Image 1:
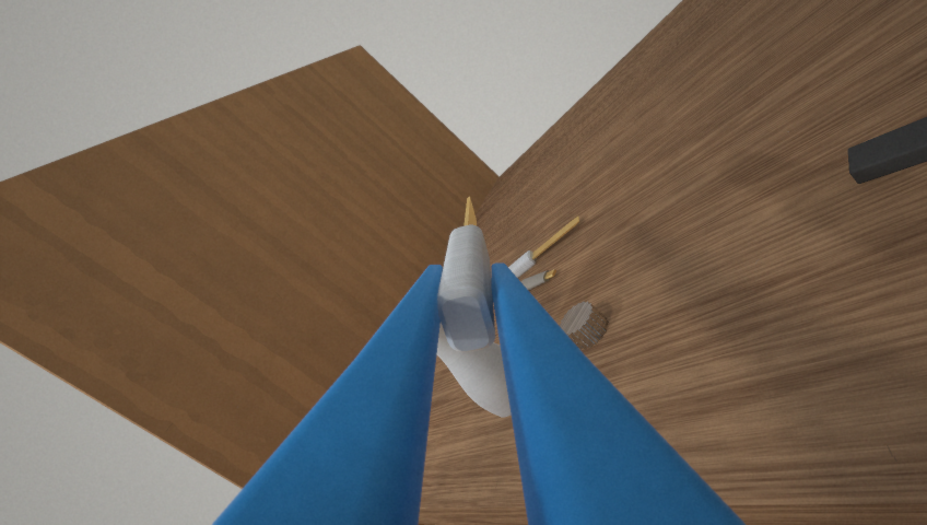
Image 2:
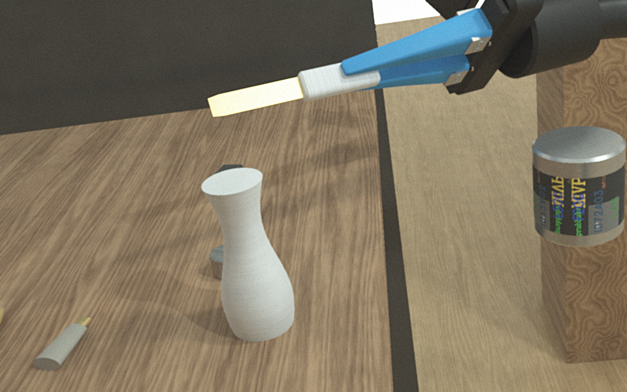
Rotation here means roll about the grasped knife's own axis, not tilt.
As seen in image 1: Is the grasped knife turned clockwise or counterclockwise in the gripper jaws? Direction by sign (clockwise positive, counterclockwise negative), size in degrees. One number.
-14.1

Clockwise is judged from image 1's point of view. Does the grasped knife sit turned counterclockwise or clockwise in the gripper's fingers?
Counterclockwise

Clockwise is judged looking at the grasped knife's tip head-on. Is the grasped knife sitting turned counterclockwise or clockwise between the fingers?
Clockwise
